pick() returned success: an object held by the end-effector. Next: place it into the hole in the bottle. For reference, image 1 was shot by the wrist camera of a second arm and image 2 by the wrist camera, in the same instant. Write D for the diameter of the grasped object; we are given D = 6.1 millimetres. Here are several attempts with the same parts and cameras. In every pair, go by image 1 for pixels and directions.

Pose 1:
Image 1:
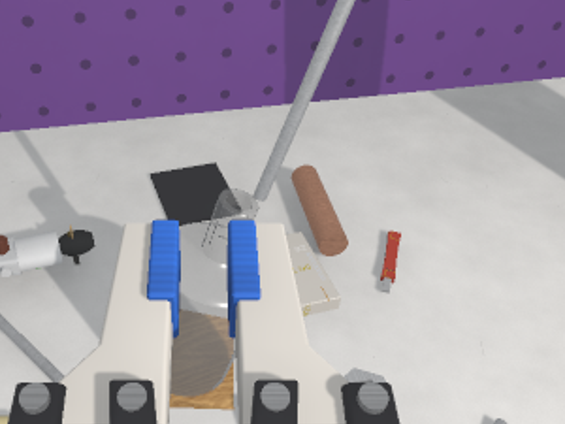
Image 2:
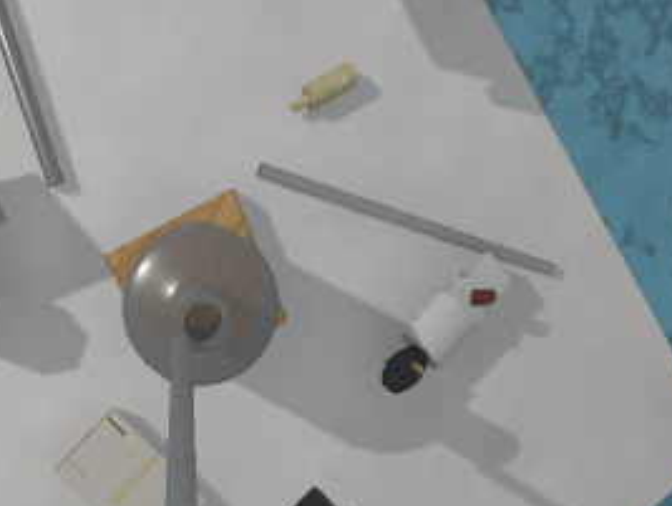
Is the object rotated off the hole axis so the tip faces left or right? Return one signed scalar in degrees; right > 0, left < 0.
-1

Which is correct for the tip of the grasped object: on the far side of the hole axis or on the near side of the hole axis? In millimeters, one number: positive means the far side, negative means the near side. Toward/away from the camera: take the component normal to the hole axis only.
+5
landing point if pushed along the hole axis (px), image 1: [257, 201]

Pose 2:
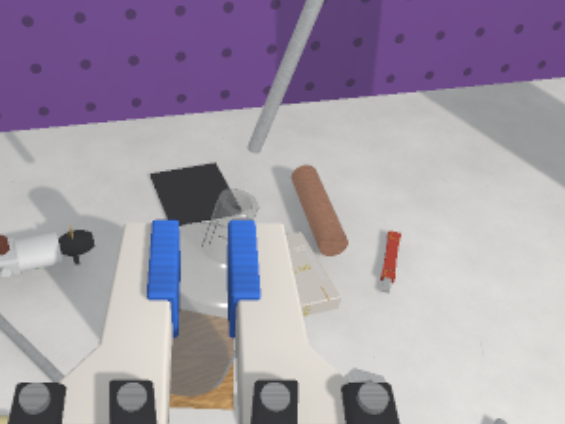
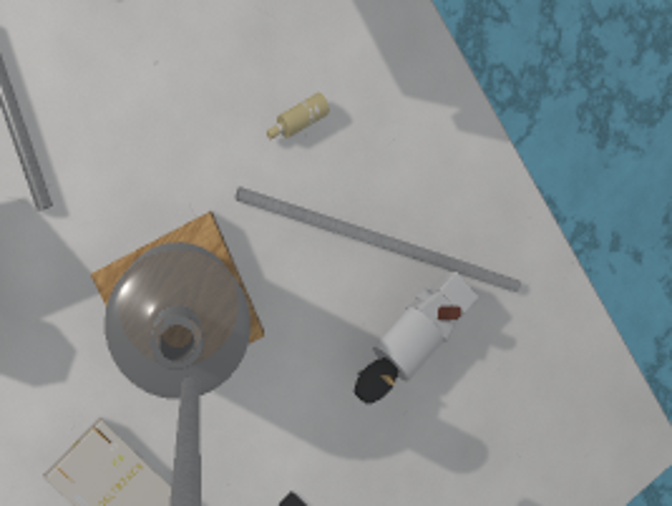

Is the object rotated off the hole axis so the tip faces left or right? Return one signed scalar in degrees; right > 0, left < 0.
-1

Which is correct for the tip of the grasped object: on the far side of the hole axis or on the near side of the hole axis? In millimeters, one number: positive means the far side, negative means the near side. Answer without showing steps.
+11
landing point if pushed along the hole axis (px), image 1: [239, 186]

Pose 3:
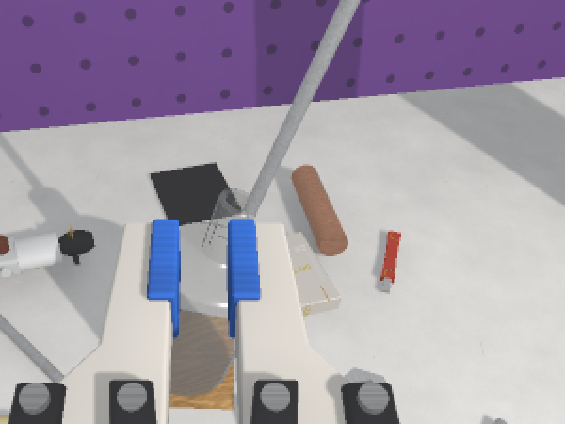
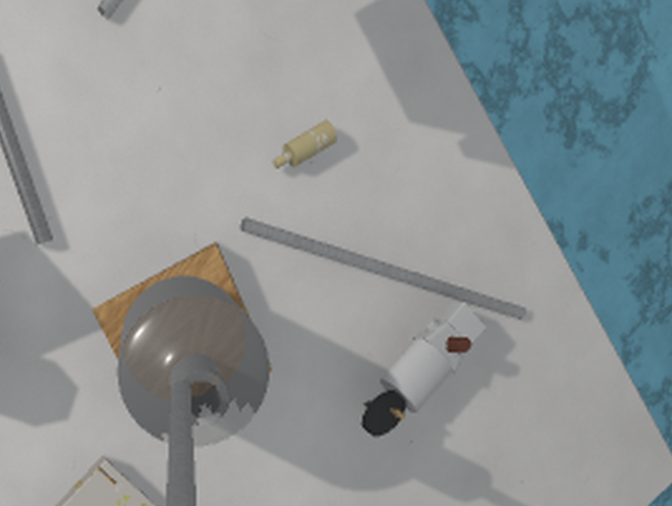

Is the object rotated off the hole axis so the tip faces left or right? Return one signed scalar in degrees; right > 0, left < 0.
-3

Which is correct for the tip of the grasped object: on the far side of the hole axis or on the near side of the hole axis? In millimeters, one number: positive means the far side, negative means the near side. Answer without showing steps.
-5
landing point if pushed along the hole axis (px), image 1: [249, 212]

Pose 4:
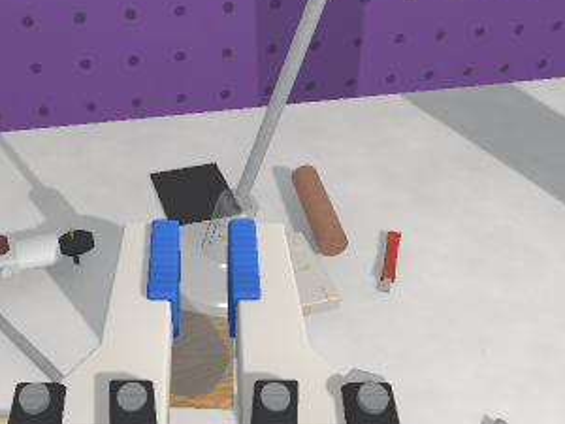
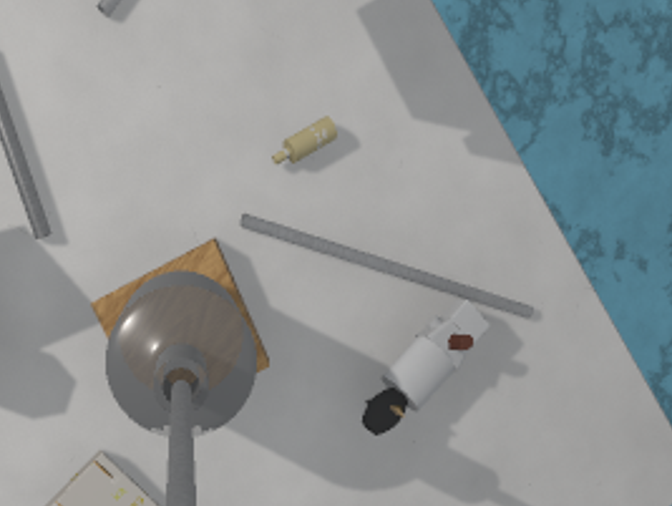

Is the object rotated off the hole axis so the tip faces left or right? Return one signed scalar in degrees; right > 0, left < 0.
0

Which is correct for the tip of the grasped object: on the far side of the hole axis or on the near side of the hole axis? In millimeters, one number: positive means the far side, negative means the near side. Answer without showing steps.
0
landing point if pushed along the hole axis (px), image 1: [239, 201]

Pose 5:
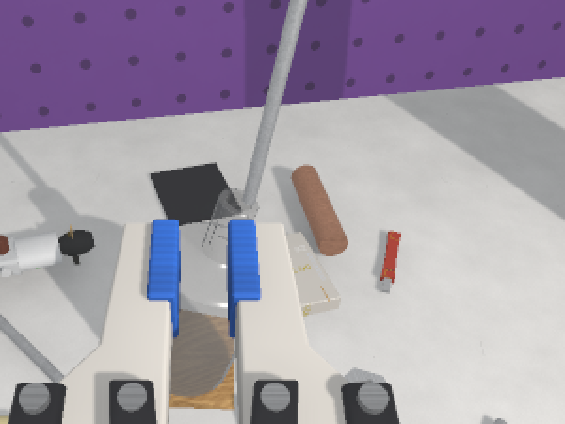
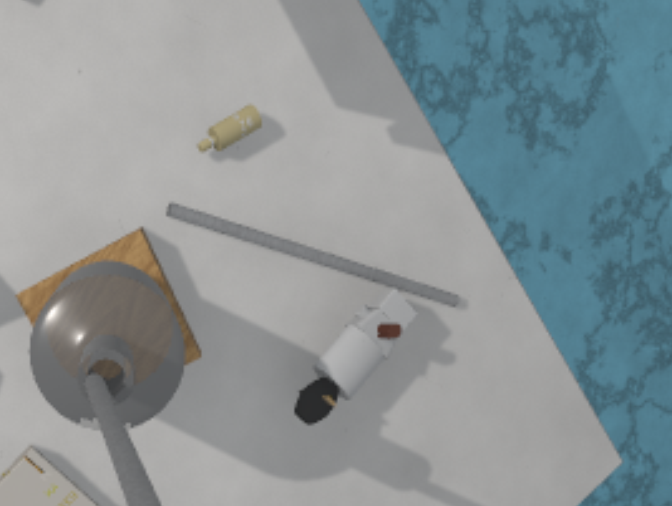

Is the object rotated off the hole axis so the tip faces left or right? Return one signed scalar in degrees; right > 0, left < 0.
+6
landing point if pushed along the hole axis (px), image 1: [247, 204]
